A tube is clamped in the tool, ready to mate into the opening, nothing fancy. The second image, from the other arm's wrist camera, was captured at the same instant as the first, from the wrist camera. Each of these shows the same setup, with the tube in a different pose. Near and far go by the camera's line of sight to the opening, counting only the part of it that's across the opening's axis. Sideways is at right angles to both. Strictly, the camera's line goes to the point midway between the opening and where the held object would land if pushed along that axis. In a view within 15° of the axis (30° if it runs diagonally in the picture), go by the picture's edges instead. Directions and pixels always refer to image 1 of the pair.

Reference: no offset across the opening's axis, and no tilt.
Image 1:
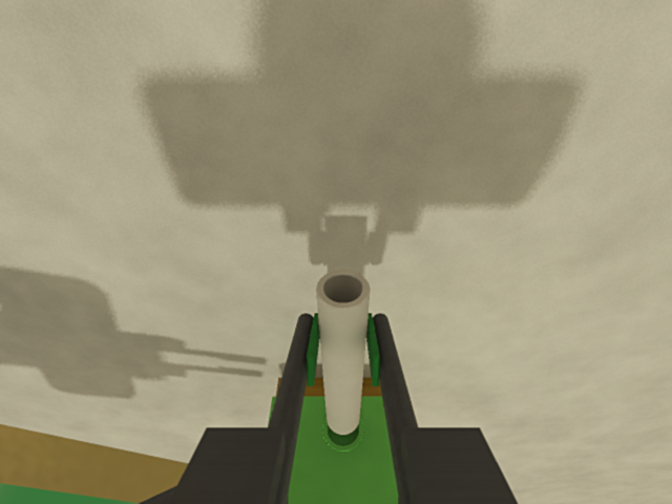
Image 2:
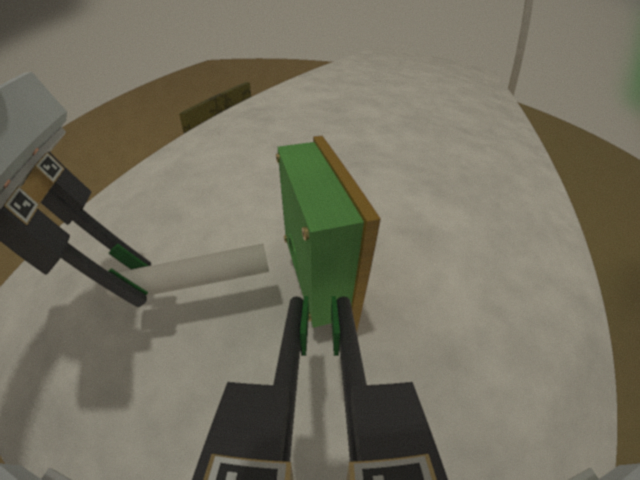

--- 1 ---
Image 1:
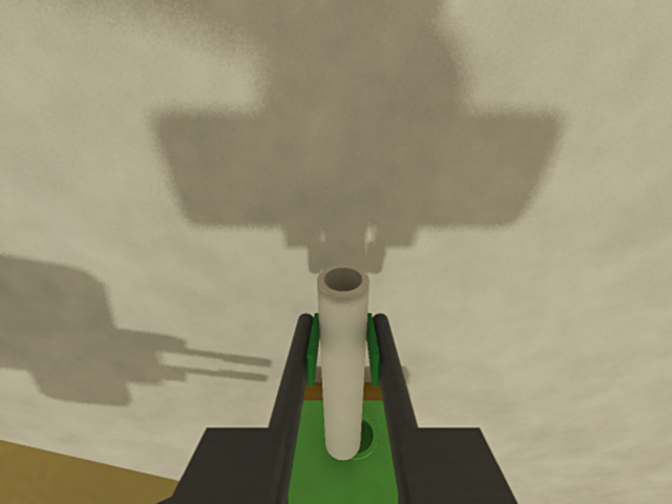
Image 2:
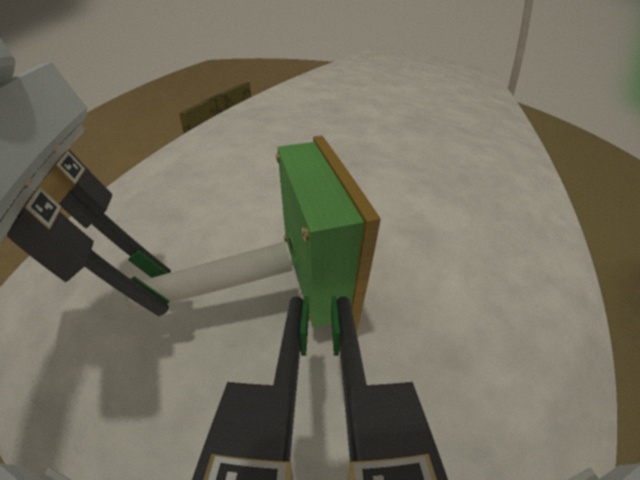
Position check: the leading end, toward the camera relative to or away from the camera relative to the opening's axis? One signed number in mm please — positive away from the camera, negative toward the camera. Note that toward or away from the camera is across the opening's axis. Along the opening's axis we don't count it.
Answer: -6

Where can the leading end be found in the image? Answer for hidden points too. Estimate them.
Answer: [342, 441]

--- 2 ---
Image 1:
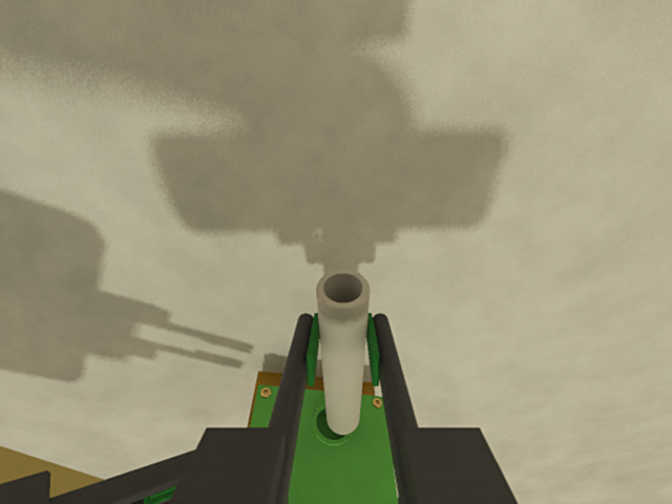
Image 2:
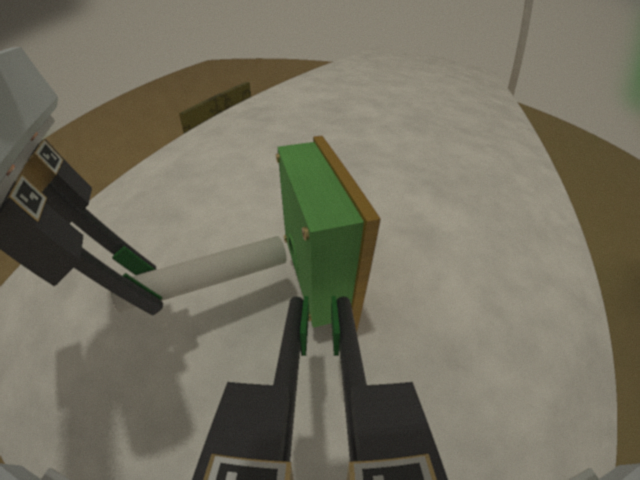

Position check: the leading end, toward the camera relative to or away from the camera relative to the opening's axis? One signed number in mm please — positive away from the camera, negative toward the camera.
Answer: 2

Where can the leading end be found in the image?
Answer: [343, 416]

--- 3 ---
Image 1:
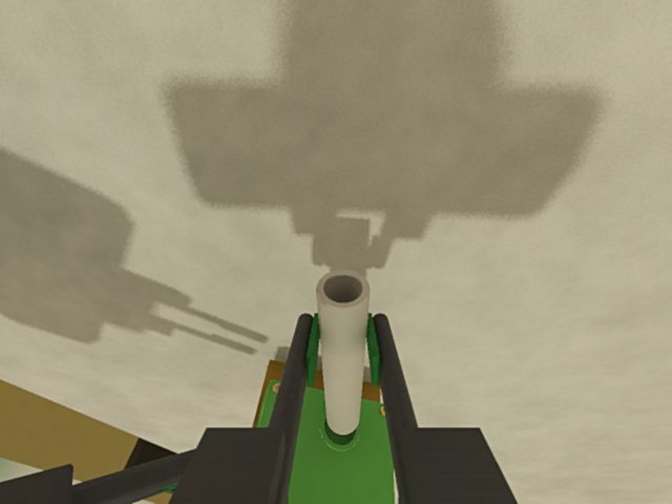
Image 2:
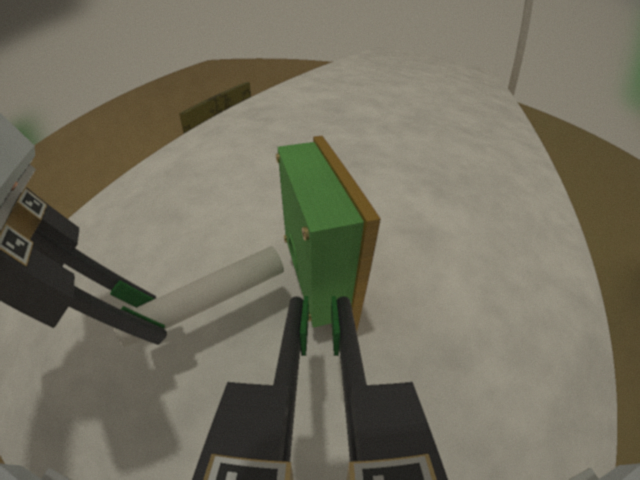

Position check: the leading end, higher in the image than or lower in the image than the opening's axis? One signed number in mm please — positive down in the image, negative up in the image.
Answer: -2

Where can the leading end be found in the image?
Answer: [343, 416]

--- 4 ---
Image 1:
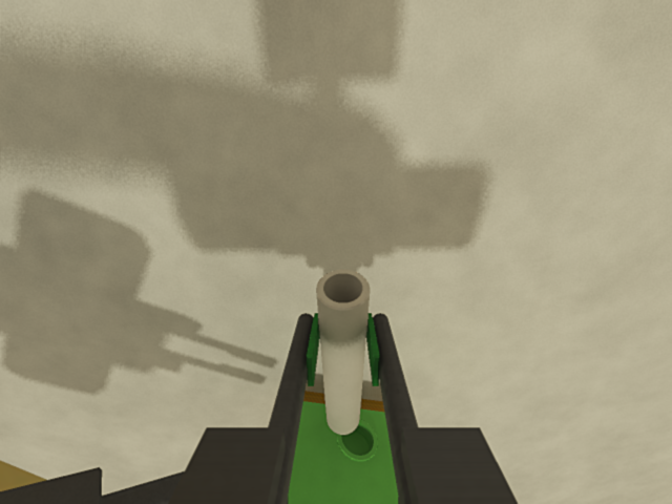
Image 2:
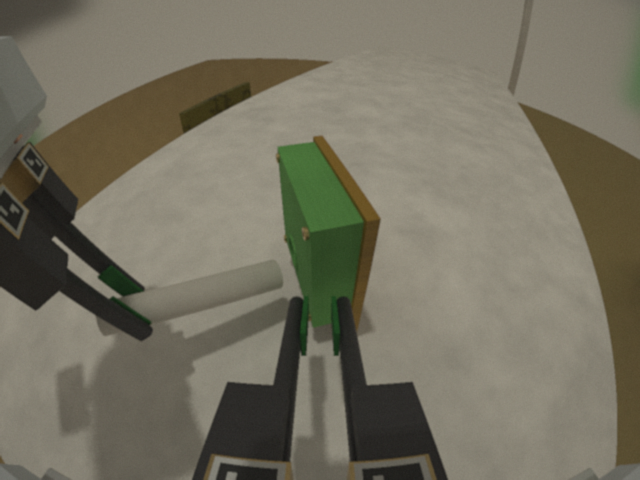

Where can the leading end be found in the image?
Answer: [343, 416]
